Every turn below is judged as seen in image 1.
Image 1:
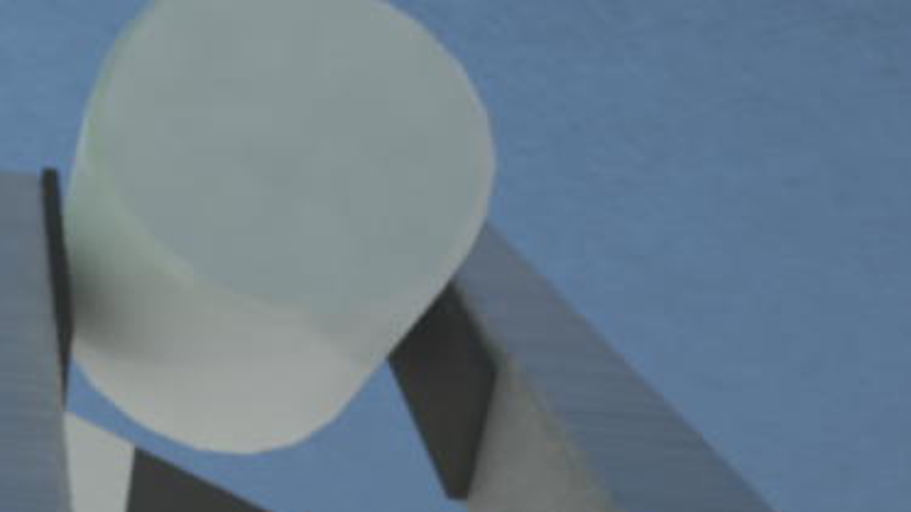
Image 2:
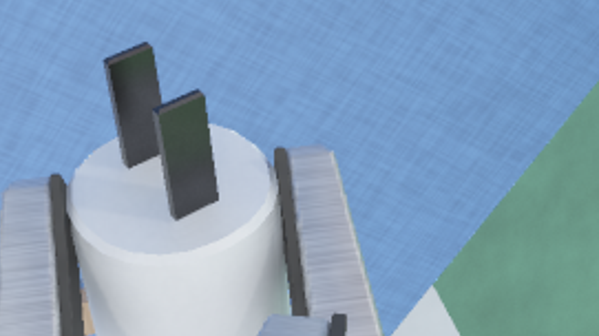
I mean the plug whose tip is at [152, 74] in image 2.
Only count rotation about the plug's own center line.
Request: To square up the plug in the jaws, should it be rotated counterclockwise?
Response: yes

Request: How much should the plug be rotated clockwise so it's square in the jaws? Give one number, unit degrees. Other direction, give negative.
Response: -27

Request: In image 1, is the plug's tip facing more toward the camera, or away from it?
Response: away
